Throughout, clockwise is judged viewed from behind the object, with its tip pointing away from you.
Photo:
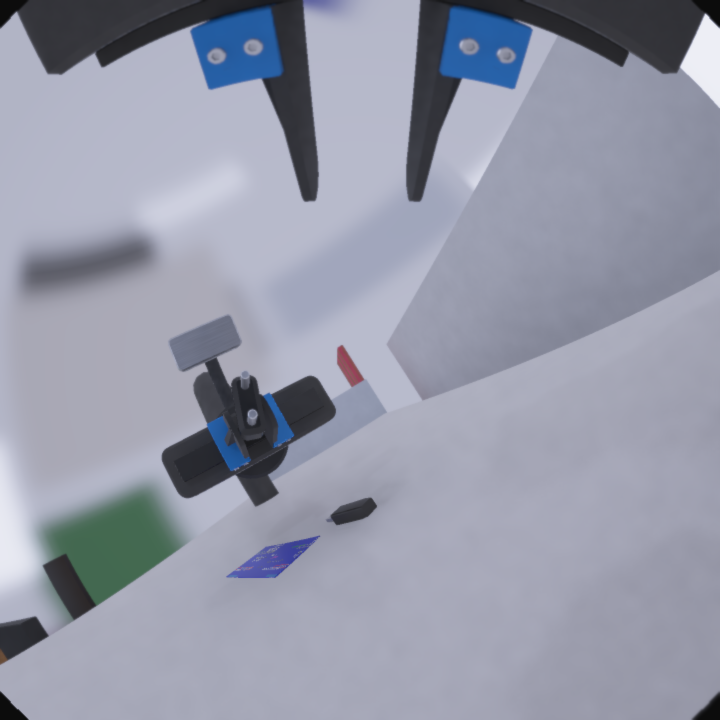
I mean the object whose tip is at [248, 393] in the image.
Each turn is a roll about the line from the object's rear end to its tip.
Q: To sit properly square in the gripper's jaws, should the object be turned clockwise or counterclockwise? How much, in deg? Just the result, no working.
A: 17.2° clockwise
